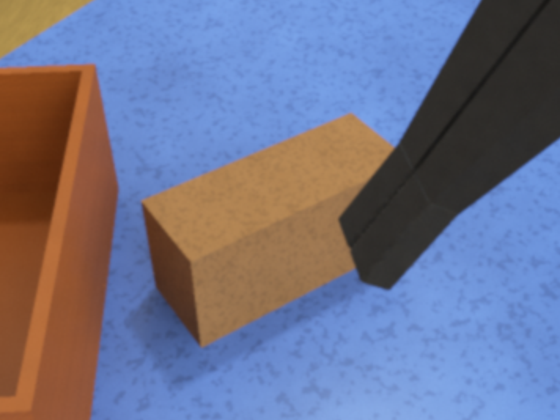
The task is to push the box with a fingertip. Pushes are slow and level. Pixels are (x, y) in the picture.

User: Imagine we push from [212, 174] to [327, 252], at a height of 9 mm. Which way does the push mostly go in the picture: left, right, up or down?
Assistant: right

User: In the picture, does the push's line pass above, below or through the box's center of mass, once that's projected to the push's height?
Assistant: Above it

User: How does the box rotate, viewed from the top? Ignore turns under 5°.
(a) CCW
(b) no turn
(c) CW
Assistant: c
